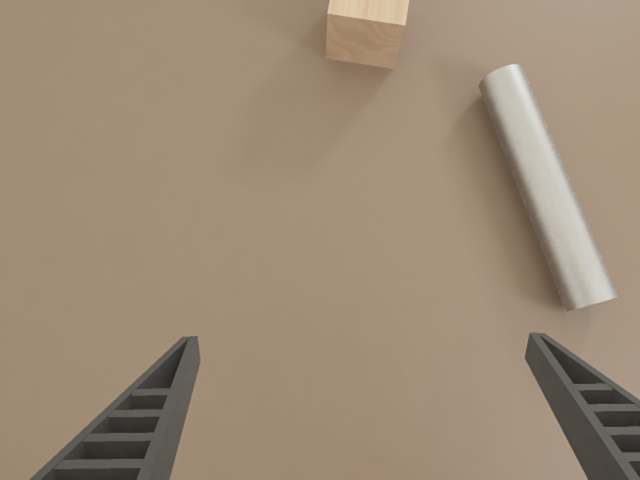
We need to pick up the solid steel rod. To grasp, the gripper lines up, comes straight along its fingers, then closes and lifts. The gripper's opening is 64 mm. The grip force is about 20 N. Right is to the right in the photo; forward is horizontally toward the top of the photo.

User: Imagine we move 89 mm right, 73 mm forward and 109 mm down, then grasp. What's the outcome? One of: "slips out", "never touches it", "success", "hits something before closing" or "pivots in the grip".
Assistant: success
